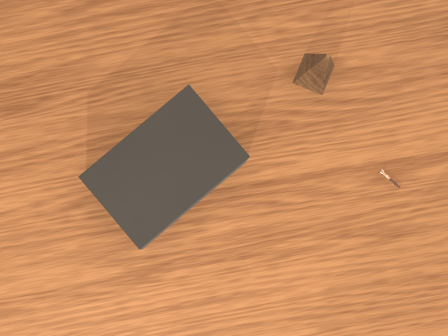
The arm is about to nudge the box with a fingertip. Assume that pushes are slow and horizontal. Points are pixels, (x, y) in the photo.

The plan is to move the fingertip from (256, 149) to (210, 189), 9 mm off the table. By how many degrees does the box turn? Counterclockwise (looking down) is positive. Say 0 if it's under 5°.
-23
